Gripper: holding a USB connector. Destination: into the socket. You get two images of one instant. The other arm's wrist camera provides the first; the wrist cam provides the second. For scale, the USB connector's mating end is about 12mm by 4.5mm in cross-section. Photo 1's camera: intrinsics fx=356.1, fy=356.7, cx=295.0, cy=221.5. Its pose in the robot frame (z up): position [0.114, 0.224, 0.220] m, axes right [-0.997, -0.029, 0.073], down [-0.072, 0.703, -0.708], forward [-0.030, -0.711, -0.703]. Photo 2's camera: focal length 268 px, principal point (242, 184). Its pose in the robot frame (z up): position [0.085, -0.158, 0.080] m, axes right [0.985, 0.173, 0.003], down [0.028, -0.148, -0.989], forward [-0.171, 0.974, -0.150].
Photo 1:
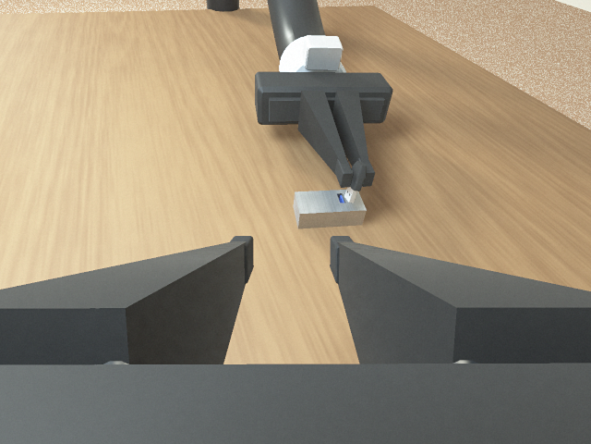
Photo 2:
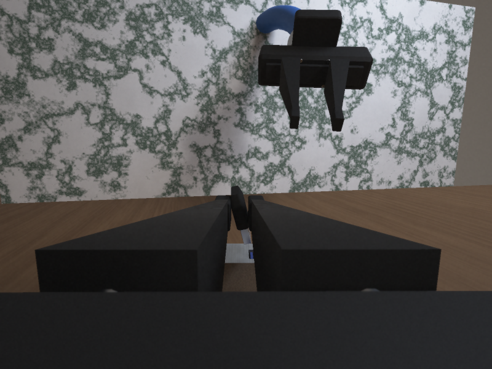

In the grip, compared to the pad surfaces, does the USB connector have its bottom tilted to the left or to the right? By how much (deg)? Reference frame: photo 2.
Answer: 13 deg right

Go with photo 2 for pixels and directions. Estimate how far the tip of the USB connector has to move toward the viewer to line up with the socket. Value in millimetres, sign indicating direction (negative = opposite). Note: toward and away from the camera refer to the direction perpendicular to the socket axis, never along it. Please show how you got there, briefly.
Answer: Photo 2: bottom at (247, 238), socket at (253, 254)
Photo 1: bottom at (348, 199), socket at (341, 198)
Let g be the gap along the axis, d the offset away from photo 2's camera, and s the offset to the right in photo 2
s ≈ -3.6 mm
In photo 2 it looks 9.2 mm out along the axis: 0.92 g + 0.39 d = 9.2
In photo 1 it looks 0.0 mm out along the axis: 0.77 g - 0.6 d - 0.21 s = 0.0
Solving: g = 6.1 mm, d = 9.1 mm
Final answer: +9.1

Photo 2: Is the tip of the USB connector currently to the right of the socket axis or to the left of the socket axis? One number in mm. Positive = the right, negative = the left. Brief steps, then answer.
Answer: Bottom at (247, 238), socket at (253, 254)
Gap along the axis ≈ 6.2 mm
Pushed straight in, it lands at (247, 247)
Its miss has a component of 6.2 px to the left
Scale that way ≈ 1.7 px/mm
Offset = 6.2 / 1.7 = 3.6 mm
Final answer: -3.6

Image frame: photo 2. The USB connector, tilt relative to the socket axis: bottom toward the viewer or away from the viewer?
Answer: away

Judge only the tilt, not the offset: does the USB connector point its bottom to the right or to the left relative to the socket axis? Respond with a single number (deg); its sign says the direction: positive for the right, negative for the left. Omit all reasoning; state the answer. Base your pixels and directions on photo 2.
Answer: +12

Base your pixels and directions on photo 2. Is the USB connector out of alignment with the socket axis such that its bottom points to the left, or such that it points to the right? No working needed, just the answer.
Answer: right
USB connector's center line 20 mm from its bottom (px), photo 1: (356, 178)
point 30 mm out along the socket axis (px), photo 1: (347, 170)
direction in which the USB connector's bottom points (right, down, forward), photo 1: [-0.25, 0.87, 0.44]
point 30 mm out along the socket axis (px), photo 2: (253, 202)
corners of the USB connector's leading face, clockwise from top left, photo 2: (243, 233), (250, 231), (251, 243), (244, 245)
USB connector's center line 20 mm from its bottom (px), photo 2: (239, 210)
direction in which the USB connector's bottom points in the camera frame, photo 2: [0.22, 0.89, 0.41]
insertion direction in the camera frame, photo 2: [0.00, 0.99, 0.15]
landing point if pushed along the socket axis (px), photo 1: (347, 205)
